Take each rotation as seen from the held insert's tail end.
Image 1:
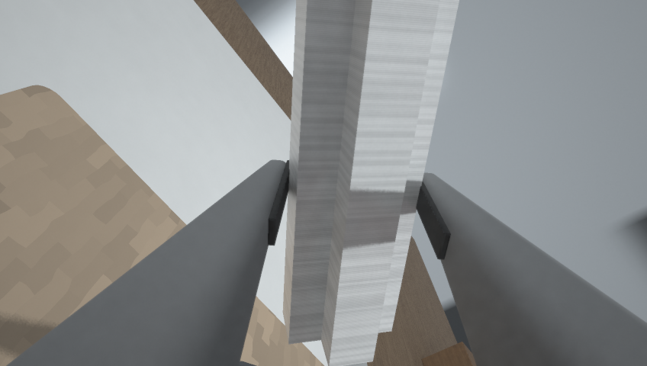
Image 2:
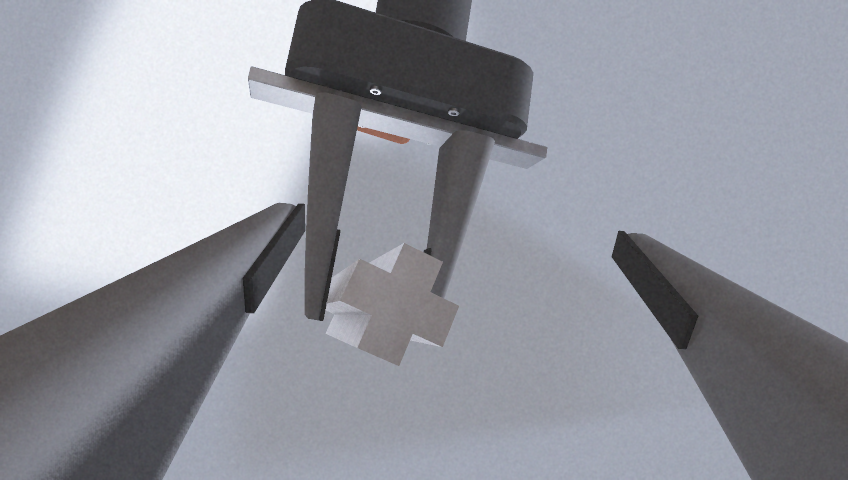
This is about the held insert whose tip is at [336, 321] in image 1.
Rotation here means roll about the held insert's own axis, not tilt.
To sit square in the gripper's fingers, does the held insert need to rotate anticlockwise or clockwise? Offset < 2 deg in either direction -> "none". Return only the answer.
Clockwise
